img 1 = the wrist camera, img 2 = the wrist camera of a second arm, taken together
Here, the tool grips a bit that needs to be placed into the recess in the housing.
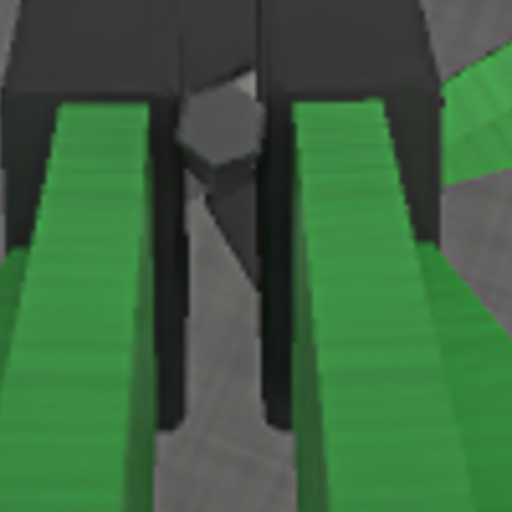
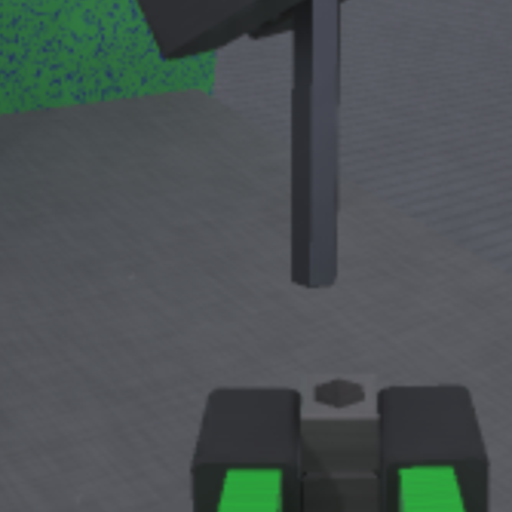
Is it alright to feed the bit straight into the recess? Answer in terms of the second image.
No. Swing the bit's back end 6° toward the camera, pivoting on its tip. Turn it 9° counterclockwise, as seen from its back end. Move the bit 2 mm right and 4 mm toward the camera. Then slide it straight in.
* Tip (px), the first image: (221, 166)
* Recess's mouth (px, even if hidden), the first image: (237, 127)
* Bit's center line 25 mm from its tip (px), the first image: (221, 153)
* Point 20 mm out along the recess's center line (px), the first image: (267, 106)
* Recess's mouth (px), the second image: (339, 393)
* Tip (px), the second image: (314, 281)
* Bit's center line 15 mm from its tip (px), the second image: (315, 142)
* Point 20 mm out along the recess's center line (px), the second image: (336, 221)
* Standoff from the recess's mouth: 11 mm
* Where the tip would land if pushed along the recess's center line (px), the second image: (316, 372)
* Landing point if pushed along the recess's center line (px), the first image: (207, 174)
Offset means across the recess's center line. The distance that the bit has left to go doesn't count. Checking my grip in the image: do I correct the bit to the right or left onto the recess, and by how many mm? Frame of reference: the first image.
Right, 3 mm
